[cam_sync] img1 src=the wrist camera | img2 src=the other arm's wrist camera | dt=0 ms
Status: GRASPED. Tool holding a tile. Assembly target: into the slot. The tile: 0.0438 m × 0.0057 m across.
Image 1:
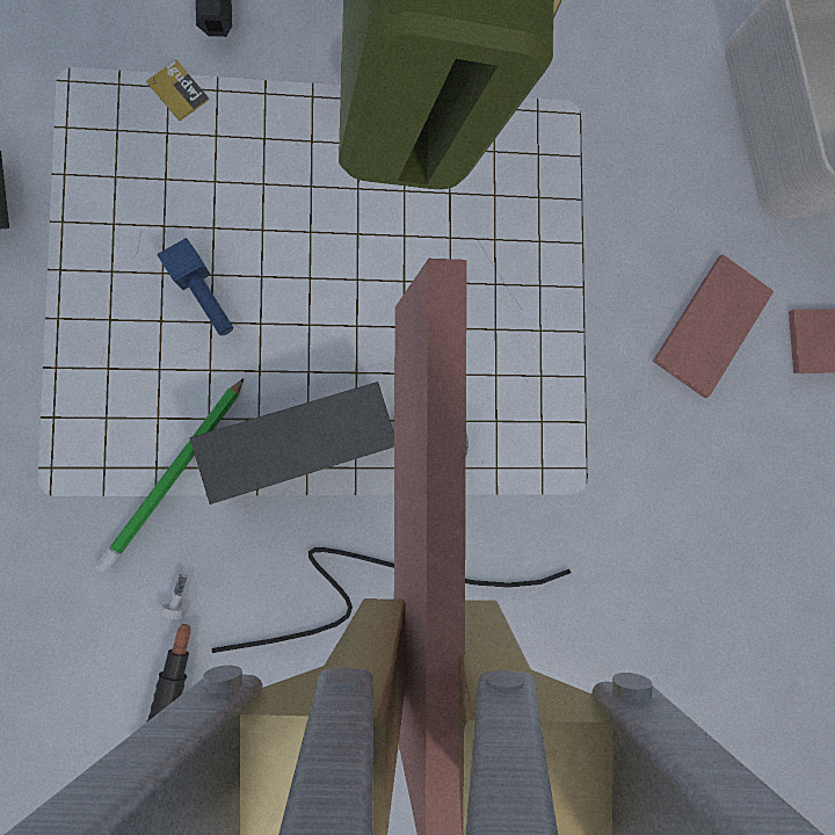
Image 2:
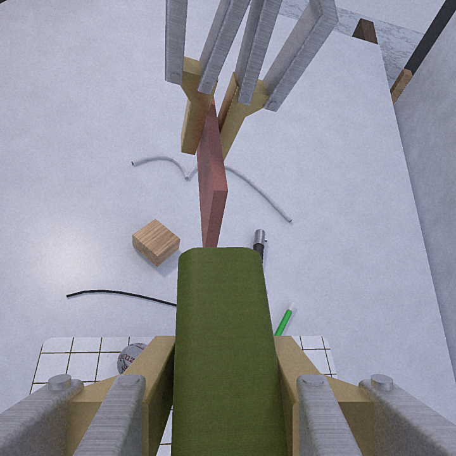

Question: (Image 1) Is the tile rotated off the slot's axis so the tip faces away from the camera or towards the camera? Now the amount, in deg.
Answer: 2.9° towards

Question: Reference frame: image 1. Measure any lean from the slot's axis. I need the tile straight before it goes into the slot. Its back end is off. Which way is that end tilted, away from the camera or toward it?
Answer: Away from the camera.

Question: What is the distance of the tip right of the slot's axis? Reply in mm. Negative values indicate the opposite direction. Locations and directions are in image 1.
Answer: -2

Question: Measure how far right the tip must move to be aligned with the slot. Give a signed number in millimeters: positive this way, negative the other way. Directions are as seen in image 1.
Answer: 2

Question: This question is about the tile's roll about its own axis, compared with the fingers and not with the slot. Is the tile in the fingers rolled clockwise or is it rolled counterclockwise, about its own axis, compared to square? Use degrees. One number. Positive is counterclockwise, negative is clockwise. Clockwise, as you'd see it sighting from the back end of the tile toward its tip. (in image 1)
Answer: -10.3

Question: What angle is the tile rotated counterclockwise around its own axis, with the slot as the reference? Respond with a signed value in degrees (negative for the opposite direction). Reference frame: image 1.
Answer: 4.5

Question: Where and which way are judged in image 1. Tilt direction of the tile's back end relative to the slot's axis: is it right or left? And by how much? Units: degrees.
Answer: 1.3° right

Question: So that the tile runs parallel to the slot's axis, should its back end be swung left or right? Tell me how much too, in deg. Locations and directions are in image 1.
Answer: 1.3° left

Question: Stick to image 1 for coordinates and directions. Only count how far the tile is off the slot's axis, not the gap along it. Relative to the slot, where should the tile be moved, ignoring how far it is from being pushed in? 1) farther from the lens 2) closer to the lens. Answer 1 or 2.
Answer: 1

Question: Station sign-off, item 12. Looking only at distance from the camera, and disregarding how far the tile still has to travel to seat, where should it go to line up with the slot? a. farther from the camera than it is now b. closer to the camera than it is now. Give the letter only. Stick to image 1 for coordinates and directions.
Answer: a
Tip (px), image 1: [423, 287]
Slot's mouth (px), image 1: [438, 134]
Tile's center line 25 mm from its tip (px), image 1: [423, 428]
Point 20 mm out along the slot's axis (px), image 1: [435, 243]
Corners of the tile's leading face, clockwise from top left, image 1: [427, 257], [466, 259], [421, 307], [394, 306]
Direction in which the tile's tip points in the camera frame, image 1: [0.00, -1.00, -0.02]
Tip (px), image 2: [214, 228]
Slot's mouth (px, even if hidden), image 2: [211, 287]
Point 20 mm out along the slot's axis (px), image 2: [209, 246]
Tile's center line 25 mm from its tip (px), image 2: [210, 190]
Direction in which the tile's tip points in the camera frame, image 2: [0.10, 0.74, -0.67]
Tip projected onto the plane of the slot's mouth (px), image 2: [217, 285]
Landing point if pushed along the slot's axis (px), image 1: [427, 128]
